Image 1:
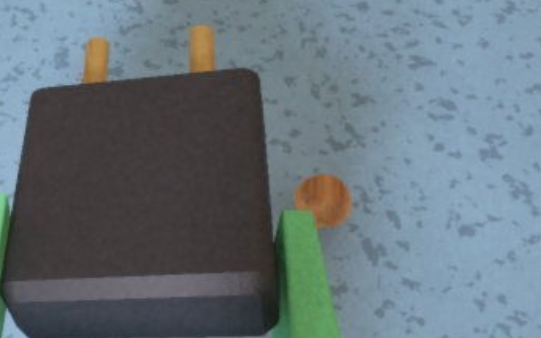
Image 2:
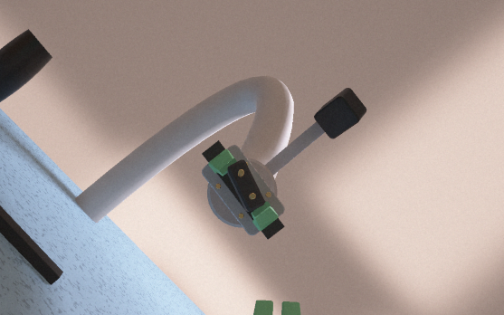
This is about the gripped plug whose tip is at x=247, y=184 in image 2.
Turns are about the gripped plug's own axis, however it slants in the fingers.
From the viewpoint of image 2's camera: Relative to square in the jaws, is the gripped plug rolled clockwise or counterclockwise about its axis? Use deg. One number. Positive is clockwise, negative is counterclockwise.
+11
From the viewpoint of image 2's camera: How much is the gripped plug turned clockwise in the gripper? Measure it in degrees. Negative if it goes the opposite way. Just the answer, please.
+11
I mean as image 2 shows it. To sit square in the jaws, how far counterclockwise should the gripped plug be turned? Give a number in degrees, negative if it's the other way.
+11
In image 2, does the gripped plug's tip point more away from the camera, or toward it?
Toward
